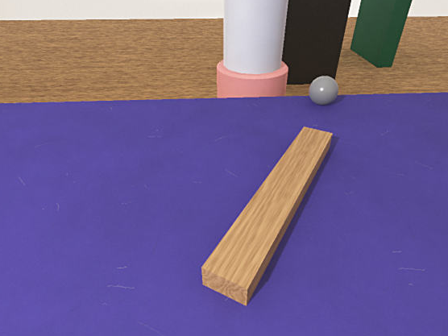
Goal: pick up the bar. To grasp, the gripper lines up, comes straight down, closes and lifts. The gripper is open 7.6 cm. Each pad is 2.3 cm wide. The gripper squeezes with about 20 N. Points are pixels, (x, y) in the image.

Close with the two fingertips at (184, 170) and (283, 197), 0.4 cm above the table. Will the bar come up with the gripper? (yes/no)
no
